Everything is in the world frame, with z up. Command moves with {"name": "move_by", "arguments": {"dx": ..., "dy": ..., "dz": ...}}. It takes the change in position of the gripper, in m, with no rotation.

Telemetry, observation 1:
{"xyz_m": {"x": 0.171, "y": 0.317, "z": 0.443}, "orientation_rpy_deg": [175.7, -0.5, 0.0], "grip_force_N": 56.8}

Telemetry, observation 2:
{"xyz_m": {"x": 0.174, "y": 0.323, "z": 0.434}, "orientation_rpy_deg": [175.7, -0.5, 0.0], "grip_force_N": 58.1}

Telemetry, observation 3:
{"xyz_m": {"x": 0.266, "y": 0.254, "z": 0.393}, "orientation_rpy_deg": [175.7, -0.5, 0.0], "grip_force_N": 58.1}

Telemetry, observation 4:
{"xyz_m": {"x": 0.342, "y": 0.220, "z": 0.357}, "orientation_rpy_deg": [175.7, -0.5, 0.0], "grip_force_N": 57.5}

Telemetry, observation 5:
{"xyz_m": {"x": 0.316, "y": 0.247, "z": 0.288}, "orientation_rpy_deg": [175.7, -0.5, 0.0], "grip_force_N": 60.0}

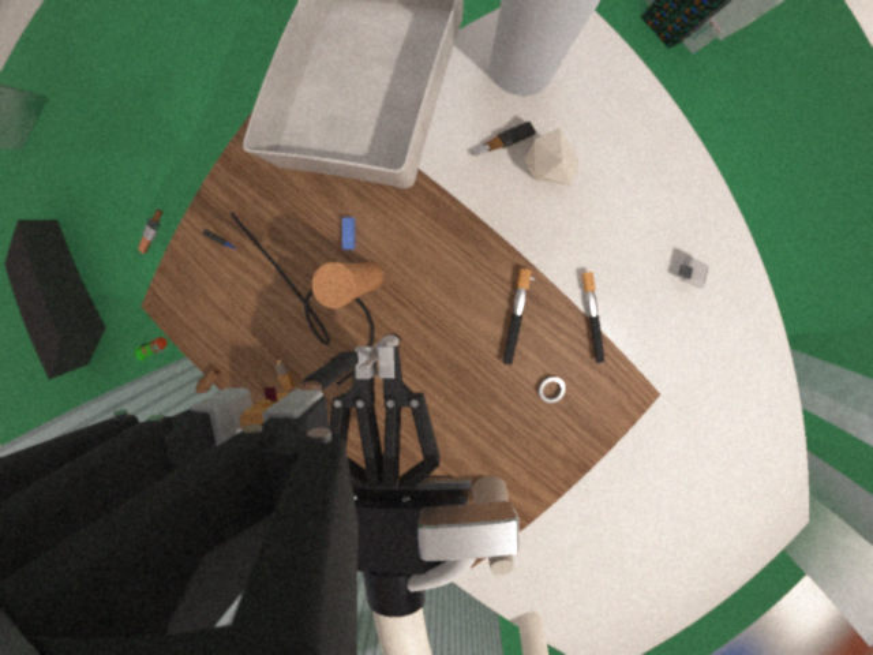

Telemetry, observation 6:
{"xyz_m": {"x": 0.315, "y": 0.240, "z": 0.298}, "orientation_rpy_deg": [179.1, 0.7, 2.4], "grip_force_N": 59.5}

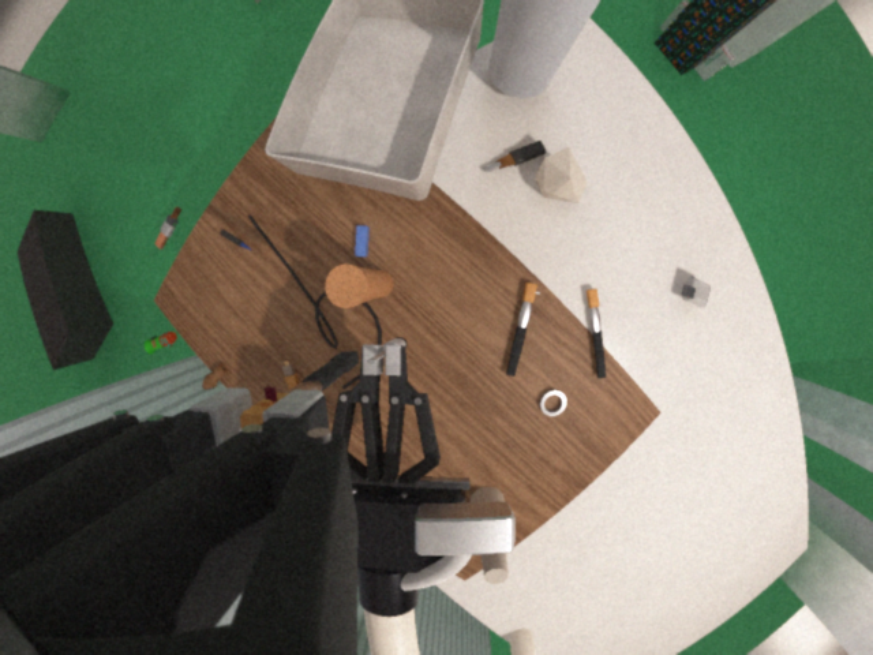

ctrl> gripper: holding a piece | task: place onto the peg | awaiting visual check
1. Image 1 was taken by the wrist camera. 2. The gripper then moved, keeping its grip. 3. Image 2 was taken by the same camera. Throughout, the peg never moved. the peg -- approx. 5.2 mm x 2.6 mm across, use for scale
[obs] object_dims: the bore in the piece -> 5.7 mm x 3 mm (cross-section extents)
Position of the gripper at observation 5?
{"x": 0.316, "y": 0.247, "z": 0.288}
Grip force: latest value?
59.5 N
